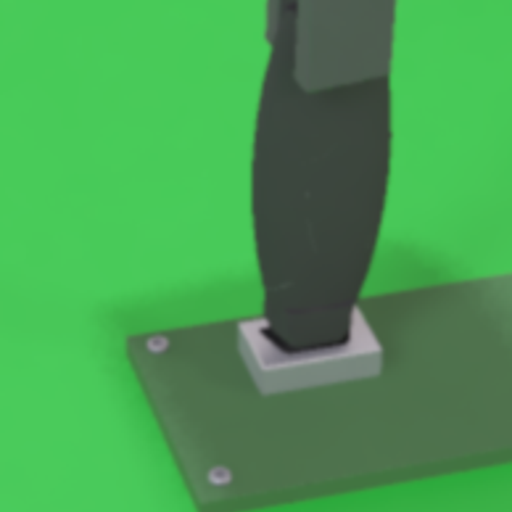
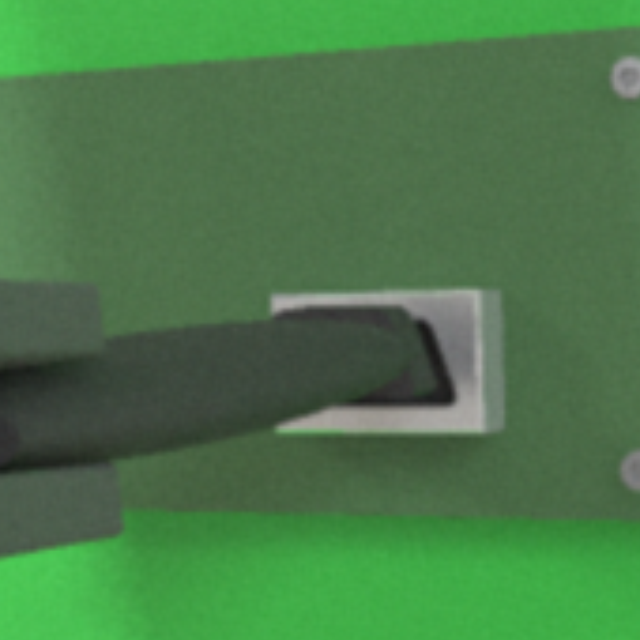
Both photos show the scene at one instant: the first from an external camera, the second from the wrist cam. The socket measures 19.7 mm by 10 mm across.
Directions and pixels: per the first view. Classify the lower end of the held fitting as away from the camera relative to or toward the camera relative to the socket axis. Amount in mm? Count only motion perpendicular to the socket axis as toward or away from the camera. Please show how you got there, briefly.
The first view: leading end at x=312, y=333, socket at x=310, y=335
The second view: leading end at x=367, y=345, socket at x=373, y=363
Let g be the gap along the axis, d the offset away from the first view's camera, and s the offset to the right in the first view
s ≈ 0.5 mm
In the first view it looks 0.3 mm out along the axis: 0.79 g + 0.61 d = 0.3
In the second view it looks -2.0 mm across the axis (down is positive): 0.89 d - 0.45 s = -2.0
Solving: g = 1.9 mm, d = -2.0 mm
So: Toward, 2.0 mm
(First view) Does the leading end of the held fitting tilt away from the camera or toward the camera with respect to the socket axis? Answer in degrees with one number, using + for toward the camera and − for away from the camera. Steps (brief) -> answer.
Leading end at x=312, y=333
50 mm back along its center line: x=323, y=119
If it were straight, that would be at x=324, y=126
The difference has a component of 6.7 px away from the camera
At about 2.84 px/mm, that's 6.7 / 2.84 = 2.4 mm
Its rear end leans asin(2.4 / 50) = 3° that way, so its leading end points toward the camera
So: +3
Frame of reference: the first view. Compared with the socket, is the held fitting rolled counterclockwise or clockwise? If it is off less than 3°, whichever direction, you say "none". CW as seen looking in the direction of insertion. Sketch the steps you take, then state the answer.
Across its leading end, its midline runs from x=278, y=338 to x=346, y=328
Matched to the socket, that would run from x=278, y=339 to x=346, y=328
So it's rolled about 1° clockwise
So: none
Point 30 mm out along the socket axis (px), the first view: x=317, y=213
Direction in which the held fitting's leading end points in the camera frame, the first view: [-0.01, 0.90, 0.44]
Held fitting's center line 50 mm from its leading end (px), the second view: x=113, y=398
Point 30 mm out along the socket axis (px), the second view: x=241, y=380
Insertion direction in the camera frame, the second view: [0.39, -0.07, 0.92]
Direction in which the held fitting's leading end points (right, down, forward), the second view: [0.40, -0.12, 0.91]
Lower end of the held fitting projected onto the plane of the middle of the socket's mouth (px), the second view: x=375, y=344
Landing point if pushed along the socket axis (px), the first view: x=312, y=341
